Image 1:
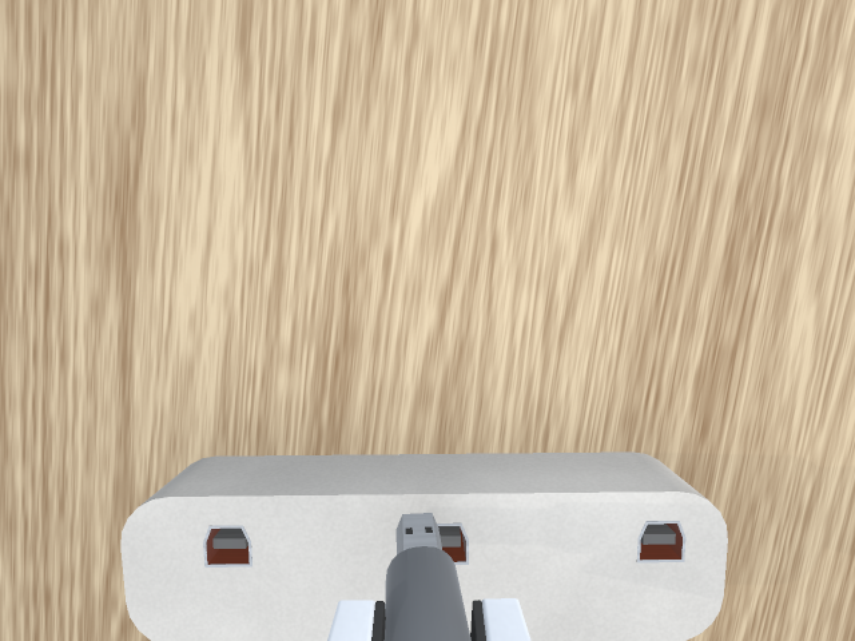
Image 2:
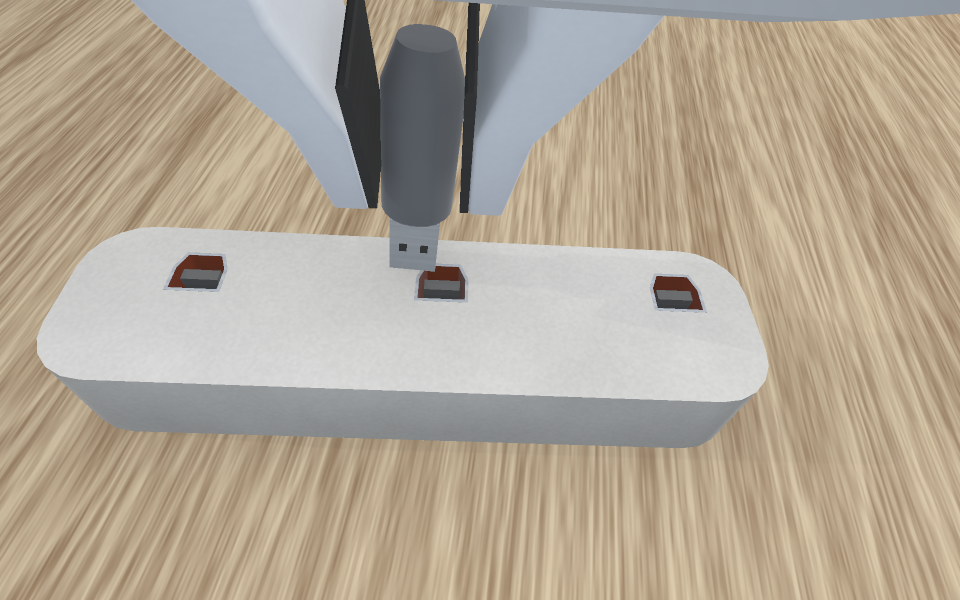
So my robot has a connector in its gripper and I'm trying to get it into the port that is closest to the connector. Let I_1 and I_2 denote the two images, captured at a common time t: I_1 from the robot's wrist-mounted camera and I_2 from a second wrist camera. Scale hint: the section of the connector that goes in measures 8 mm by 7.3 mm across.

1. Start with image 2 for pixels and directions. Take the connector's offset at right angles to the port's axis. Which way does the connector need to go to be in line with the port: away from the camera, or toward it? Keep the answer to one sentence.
It needs to go toward the camera.
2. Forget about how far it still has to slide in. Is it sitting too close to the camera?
No
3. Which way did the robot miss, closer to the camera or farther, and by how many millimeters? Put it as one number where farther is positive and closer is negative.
+4.6 mm
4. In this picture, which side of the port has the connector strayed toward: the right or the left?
It has strayed toward the left.
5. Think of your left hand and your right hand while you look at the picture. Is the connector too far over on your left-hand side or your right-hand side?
It's too far over on the left-hand side.
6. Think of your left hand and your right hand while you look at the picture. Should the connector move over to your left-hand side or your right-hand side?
It should move over to the right-hand side.
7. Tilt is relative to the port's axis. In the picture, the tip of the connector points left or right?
left
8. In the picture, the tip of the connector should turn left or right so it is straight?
right
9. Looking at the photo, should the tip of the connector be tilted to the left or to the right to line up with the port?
To the right.
